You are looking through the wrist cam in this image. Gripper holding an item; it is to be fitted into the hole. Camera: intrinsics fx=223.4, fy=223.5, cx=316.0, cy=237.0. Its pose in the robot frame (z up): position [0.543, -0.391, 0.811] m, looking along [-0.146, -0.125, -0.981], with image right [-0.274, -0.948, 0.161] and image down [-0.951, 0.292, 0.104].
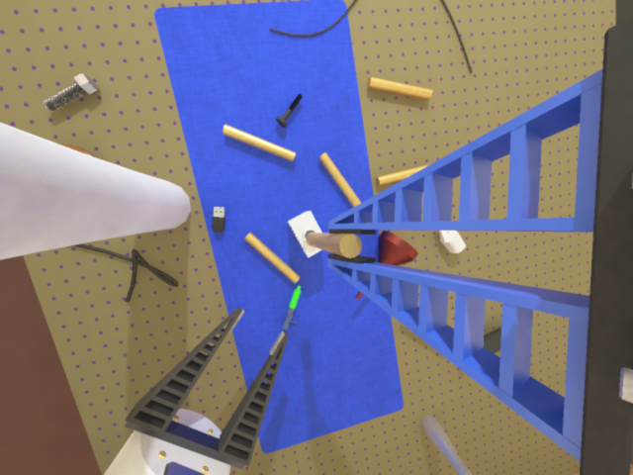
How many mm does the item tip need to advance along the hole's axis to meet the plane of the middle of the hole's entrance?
Hard to tell when looking along the axis: about 28 to 53 mm. A look from the side would settle it.

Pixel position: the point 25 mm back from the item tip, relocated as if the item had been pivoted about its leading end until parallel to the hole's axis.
(317, 243)

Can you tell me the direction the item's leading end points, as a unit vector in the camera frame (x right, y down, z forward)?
[-0.24, -0.03, 0.97]

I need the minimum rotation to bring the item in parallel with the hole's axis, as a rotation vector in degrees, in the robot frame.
[-6, -3, 0]

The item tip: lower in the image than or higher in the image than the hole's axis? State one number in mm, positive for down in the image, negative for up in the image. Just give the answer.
-2

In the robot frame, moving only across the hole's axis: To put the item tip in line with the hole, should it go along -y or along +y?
-y

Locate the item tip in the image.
(312, 239)

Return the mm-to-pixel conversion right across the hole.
0.9

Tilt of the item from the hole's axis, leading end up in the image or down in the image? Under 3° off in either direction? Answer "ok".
Down

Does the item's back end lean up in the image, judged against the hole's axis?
Yes

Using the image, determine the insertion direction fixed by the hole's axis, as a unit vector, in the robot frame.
[0.00, 0.00, -1.00]

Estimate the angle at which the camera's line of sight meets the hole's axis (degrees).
10

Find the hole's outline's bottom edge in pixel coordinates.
(310, 241)

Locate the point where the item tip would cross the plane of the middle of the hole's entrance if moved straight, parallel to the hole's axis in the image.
(306, 234)

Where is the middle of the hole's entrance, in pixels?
(310, 235)
